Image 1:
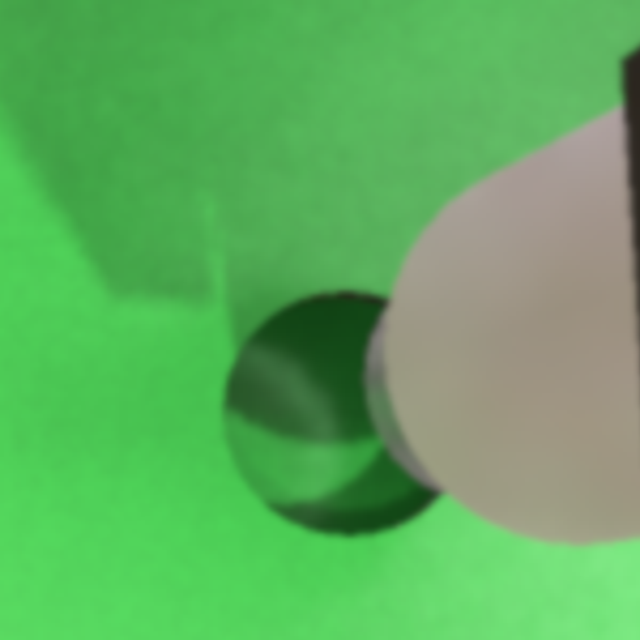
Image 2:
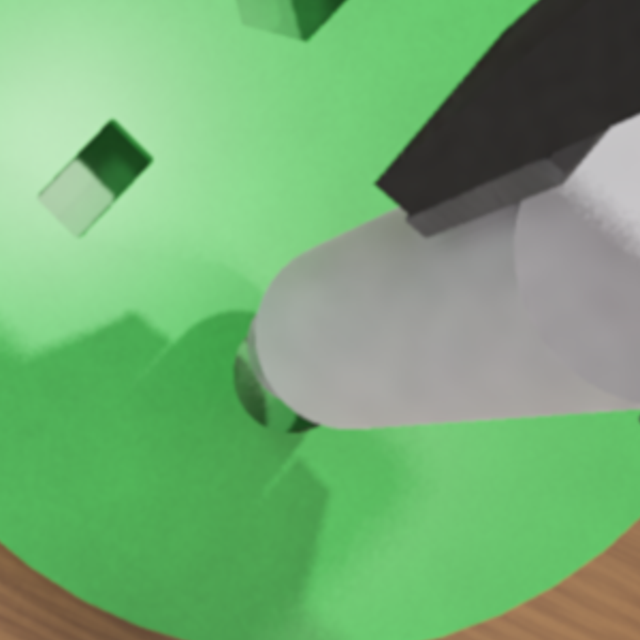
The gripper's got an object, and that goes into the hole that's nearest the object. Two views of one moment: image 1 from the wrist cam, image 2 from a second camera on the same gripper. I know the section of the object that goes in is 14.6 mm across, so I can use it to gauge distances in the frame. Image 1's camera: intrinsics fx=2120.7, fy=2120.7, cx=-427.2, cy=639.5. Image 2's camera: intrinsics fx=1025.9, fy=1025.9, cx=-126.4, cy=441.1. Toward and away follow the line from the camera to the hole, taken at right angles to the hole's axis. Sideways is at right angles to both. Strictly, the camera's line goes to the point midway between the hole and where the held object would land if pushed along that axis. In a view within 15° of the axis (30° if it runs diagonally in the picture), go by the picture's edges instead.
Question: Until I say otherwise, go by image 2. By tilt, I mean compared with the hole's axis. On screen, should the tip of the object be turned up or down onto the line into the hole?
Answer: up
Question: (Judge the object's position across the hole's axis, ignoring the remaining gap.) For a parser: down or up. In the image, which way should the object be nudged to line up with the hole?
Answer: down
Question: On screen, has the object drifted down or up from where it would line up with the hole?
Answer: Up
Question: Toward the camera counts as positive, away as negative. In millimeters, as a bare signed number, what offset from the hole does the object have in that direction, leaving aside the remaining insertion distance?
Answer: 3.1
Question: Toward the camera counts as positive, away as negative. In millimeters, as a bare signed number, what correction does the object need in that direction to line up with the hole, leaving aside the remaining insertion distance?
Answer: -3.1
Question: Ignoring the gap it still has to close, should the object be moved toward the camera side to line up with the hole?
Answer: No
